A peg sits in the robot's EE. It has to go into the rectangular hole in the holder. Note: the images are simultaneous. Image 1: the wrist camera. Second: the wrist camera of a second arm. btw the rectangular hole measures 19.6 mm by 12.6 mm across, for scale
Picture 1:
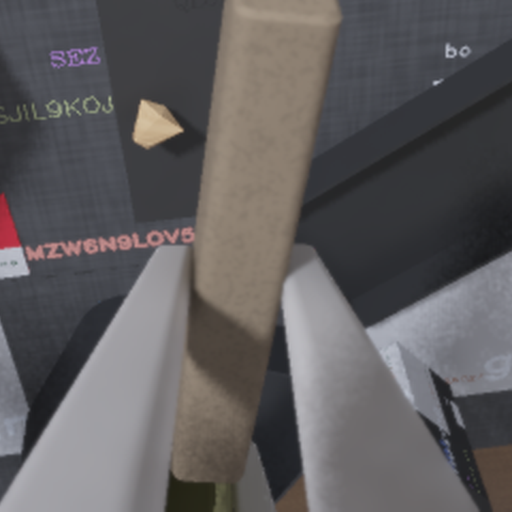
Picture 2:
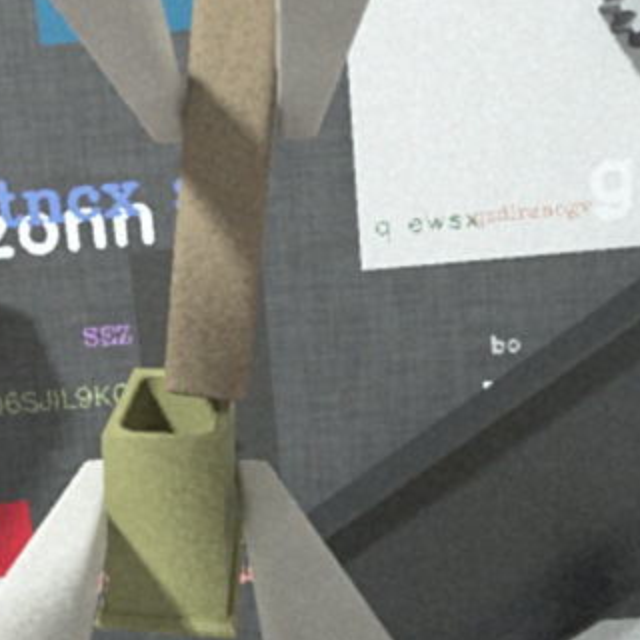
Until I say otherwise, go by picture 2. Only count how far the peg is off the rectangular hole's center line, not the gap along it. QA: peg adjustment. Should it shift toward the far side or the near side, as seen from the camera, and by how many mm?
Near side, 2.3 mm
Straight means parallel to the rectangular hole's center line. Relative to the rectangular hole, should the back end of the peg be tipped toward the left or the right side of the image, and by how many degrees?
Toward the left side, 5 degrees
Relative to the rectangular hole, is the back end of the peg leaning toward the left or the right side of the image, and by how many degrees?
Toward the right side, 5 degrees
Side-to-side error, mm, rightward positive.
5.2 mm
